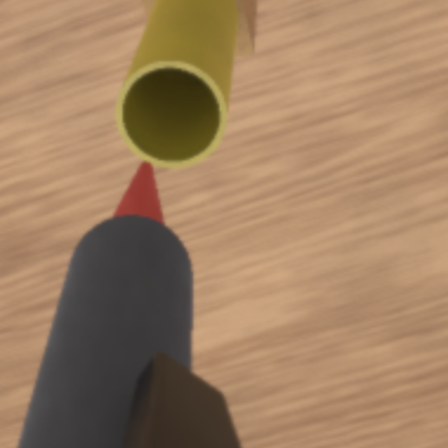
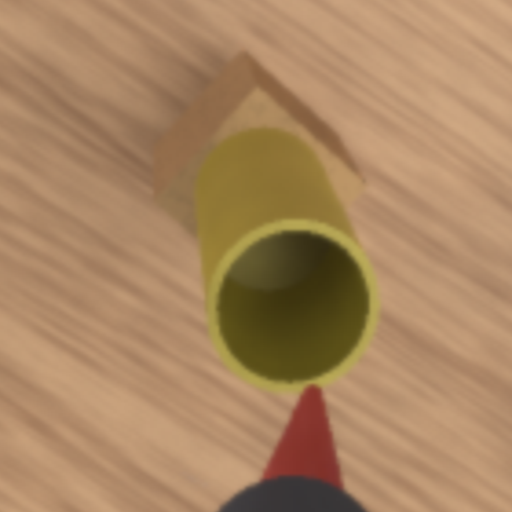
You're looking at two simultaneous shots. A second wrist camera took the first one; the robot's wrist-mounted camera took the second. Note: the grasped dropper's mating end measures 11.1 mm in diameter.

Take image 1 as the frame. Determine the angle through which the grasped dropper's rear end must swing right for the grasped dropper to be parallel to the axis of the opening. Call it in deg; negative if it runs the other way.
-3
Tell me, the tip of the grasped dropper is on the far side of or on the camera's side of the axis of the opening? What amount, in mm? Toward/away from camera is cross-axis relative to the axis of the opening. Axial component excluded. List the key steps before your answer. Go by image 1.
Image 1: tip at (146, 167), opening at (171, 114)
Image 2: tip at (312, 394), opening at (293, 306)
Let g be the gap along the axis, d the offset away from image 1's camera, and s the offset to the right in image 1
s ≈ -1.9 mm
In image 1 it looks 9.0 mm out along the axis: 0.42 g + 0.91 d + 0.01 s = 9.0
In image 2 it looks -0.6 mm across the axis (right is positive): 1.0 d - 0.08 s = -0.6
Solving: g = 23.1 mm, d = -0.8 mm
So: camera's side, 0.8 mm
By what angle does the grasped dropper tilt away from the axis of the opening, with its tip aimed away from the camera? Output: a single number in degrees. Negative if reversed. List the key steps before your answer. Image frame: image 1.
Tip at (146, 167)
50 mm back along its center line: (123, 326)
If it were straight, that would be at (88, 376)
The difference has a component of 54.5 px towards the camera
At about 8.06 px/mm, that's 54.5 / 8.06 = 6.8 mm
Its rear end leans asin(6.8 / 50) = 8° that way, so its tip points away from the camera
So: 8
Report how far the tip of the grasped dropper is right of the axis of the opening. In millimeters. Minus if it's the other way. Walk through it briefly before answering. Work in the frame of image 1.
Tip at (146, 167), opening at (171, 114)
Gap along the axis ≈ 23.3 mm
Pushed straight in, it lands at (162, 108)
Its miss has a component of 10.1 px left
Scale that way ≈ 5.32 px/mm
Offset = 10.1 / 5.32 = 1.9 mm
So: -1.9
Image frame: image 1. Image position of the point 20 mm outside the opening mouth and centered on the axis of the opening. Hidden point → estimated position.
(158, 165)
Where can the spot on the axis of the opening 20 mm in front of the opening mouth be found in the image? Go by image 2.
(309, 364)
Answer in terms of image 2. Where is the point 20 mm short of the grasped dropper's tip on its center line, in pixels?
(303, 475)
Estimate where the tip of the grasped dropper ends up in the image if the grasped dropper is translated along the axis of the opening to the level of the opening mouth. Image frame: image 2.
(293, 323)
